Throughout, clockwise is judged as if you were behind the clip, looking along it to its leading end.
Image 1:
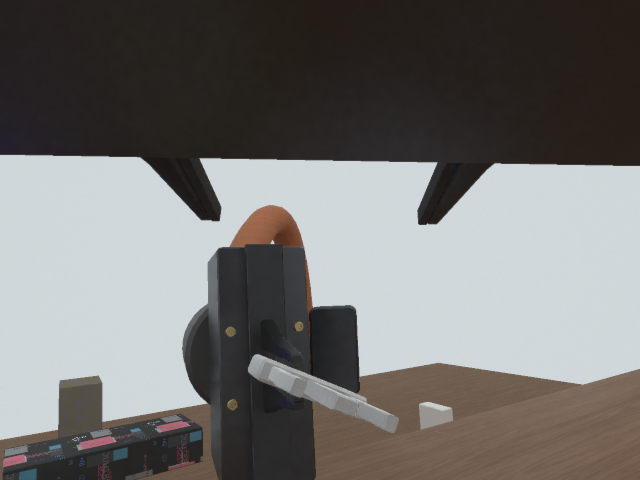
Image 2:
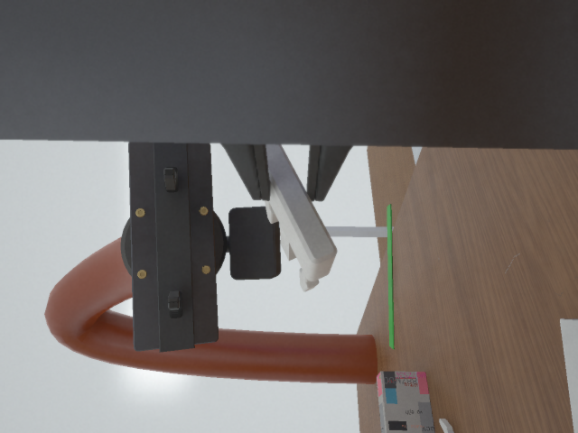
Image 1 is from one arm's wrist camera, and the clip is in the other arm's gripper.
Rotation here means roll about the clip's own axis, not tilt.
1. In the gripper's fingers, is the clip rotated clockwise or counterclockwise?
Counterclockwise
